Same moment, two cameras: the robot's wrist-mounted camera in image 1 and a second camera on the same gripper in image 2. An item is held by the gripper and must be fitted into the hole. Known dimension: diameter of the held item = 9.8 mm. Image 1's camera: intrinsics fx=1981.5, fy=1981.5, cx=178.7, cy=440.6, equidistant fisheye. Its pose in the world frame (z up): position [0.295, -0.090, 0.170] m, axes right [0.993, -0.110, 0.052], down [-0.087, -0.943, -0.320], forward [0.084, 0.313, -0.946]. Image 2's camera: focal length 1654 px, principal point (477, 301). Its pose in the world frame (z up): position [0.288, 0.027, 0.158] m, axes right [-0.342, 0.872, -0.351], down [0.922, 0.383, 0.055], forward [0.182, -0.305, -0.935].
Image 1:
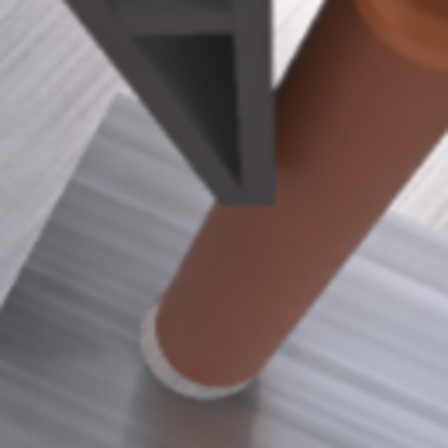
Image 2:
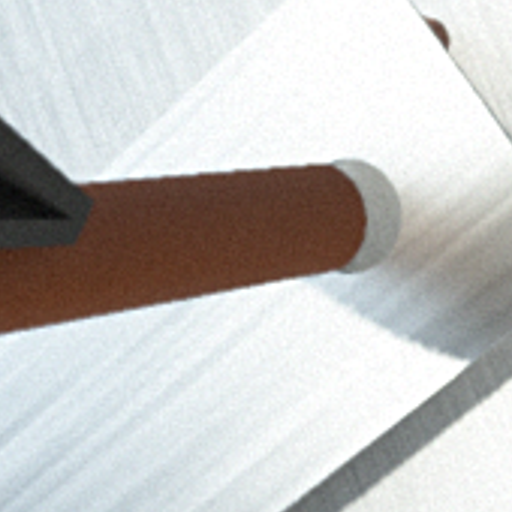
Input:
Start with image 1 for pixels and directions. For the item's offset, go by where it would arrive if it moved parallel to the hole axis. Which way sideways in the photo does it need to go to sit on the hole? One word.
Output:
left

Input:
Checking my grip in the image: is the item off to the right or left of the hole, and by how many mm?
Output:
Right, 1 mm

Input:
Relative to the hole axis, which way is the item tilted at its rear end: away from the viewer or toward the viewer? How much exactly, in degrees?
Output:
toward, 4 deg

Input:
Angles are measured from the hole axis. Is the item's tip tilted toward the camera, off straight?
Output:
No.

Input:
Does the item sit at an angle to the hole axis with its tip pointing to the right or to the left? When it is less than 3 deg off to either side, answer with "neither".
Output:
left

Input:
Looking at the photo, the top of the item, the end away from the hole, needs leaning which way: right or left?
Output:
left

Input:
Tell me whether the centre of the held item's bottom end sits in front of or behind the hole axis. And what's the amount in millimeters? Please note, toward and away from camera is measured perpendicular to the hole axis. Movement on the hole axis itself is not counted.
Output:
in front, 1 mm

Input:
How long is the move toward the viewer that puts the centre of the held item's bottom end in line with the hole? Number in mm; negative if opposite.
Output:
-1

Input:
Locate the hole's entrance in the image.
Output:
(205, 337)

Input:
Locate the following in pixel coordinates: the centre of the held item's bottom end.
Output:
(214, 330)

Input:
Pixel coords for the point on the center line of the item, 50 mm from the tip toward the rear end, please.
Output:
(383, 72)

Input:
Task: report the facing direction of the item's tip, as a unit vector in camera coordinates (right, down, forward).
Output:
[-0.17, 0.24, 0.96]

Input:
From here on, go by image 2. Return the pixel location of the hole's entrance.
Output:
(348, 216)

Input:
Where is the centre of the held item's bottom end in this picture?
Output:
(323, 217)

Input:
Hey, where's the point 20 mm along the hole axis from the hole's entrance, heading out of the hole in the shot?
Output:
(241, 217)

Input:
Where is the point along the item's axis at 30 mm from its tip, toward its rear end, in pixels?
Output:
(96, 248)

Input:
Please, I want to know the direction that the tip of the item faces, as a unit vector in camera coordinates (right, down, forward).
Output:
[0.47, -0.12, 0.88]

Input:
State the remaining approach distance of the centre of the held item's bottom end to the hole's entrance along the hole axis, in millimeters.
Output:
3 mm

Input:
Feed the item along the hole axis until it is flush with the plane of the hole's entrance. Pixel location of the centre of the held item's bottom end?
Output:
(339, 217)

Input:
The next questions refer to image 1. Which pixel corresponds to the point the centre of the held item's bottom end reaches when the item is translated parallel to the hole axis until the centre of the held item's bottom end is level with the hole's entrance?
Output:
(212, 345)

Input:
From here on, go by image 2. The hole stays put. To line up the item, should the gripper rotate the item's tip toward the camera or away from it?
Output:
Rotate the tip 7° away from the camera.

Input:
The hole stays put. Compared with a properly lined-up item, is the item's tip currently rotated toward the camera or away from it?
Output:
The tip is rotated 7° toward the camera.
